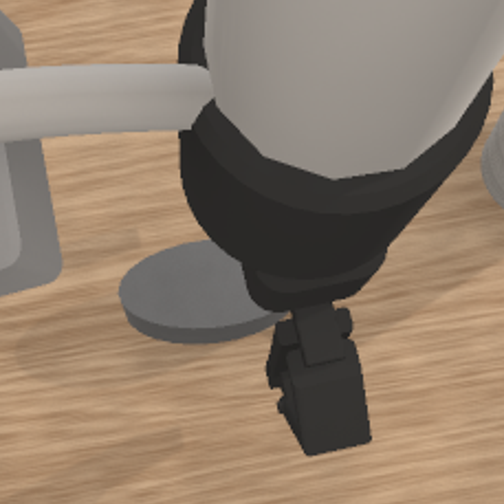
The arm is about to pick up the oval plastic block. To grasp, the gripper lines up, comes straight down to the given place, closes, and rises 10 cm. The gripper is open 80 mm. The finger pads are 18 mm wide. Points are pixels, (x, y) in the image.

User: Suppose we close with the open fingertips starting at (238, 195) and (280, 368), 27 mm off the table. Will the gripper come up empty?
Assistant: No
